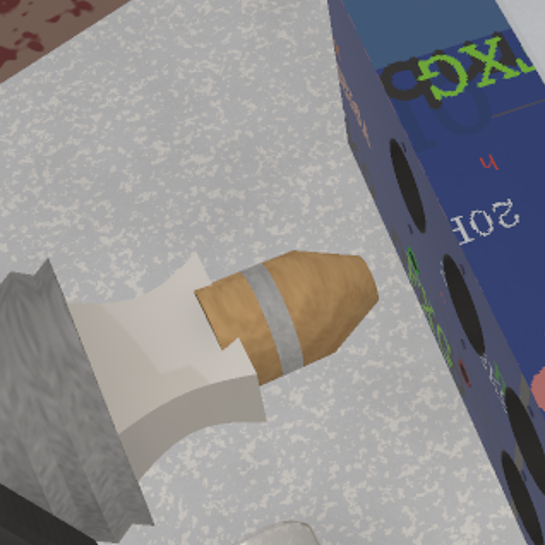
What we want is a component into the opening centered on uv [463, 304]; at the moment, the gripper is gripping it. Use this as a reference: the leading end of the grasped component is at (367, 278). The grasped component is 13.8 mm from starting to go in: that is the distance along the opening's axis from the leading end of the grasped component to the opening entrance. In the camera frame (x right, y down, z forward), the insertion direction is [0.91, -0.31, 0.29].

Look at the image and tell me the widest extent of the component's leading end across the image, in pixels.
50
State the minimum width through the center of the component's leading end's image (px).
11
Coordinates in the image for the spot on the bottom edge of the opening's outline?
(482, 356)
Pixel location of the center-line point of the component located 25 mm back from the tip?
(228, 337)
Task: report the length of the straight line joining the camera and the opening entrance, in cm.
20.1 cm
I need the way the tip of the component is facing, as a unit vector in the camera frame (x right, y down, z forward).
[0.85, -0.34, 0.40]
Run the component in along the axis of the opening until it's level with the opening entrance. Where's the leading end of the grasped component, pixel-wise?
(442, 251)
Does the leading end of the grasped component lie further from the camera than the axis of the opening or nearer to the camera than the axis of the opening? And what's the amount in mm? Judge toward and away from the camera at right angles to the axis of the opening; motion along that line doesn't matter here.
2.0 mm further
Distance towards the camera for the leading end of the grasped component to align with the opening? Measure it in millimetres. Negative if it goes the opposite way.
2.0
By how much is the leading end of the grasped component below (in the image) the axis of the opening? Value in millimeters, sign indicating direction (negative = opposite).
-10.0
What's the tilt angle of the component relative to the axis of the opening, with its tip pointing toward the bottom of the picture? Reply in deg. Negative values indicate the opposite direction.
-3
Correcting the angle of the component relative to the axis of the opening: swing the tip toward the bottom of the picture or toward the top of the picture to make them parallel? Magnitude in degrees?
3° down
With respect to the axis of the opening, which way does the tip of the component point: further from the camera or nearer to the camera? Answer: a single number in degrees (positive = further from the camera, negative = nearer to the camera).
6
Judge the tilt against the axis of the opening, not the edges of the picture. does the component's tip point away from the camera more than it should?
yes
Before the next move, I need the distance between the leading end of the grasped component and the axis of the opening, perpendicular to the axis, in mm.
10.2
